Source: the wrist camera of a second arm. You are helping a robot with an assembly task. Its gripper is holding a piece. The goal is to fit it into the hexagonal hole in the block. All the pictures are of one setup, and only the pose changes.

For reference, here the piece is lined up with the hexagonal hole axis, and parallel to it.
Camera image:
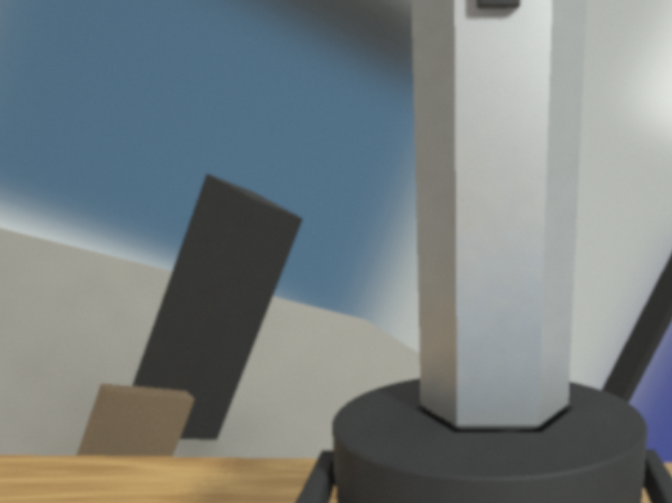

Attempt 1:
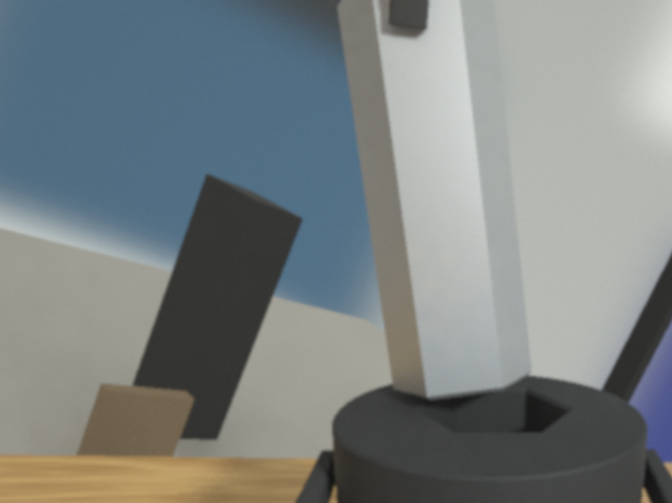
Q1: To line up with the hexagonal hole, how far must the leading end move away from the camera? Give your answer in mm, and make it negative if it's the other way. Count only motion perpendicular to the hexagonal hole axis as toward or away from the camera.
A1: -12

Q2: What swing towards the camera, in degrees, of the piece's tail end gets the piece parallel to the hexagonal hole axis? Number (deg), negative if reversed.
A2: 5.3
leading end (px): [463, 383]
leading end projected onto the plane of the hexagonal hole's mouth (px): [463, 395]
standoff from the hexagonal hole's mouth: 4 mm

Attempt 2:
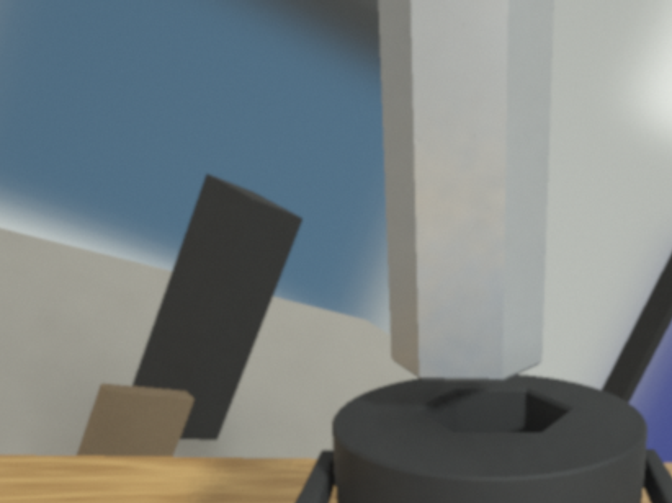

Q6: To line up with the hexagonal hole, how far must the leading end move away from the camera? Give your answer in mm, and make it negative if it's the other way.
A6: 1

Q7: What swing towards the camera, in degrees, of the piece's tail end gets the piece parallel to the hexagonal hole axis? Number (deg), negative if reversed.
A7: 0.0
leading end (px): [466, 364]
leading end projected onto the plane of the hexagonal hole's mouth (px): [466, 409]
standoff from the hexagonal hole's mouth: 13 mm
